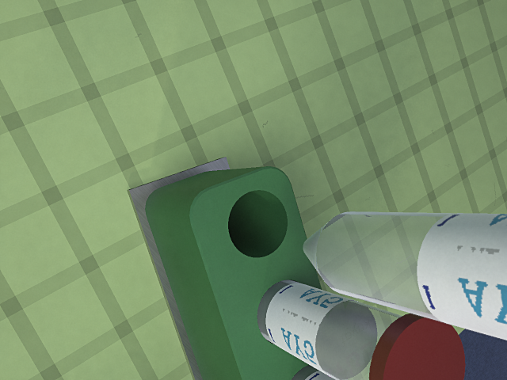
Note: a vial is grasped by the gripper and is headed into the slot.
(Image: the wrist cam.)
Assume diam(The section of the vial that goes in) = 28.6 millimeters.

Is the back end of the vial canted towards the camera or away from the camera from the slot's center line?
towards

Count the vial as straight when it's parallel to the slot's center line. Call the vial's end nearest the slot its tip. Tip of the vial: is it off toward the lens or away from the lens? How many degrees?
Away from the lens, 3°

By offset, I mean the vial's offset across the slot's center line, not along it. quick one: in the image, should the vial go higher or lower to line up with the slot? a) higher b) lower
a

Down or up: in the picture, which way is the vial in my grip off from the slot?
down

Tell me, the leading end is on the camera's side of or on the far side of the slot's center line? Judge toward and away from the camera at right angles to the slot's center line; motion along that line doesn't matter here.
far side

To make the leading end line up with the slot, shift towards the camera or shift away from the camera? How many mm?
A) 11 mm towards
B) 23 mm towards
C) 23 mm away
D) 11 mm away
A

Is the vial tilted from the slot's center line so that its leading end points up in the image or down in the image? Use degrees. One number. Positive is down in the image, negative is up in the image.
2

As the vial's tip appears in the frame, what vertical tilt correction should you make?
Tip tilted up

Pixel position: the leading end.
[310, 247]

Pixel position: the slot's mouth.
[258, 223]

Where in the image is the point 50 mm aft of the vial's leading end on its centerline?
[401, 260]

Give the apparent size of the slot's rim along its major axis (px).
68 px

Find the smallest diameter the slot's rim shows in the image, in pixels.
59 px

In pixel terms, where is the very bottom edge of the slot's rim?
[253, 257]

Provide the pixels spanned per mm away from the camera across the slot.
2.0

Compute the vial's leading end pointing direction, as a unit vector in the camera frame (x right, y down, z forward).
[-0.43, 0.03, 0.90]

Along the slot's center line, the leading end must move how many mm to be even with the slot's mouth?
25 mm

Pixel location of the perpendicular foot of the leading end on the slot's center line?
[289, 228]

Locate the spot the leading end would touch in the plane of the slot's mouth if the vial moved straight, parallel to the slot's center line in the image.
[278, 240]

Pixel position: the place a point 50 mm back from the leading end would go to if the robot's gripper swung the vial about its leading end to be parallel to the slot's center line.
[406, 265]
